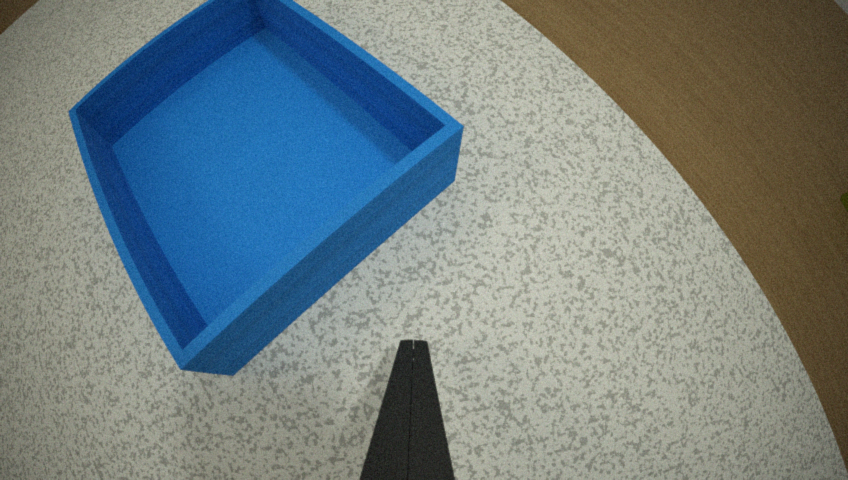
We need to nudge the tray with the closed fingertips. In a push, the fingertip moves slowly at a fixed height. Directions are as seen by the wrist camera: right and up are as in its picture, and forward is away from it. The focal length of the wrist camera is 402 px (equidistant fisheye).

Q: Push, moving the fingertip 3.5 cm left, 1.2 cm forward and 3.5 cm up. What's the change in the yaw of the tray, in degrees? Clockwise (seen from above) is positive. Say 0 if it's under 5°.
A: 0
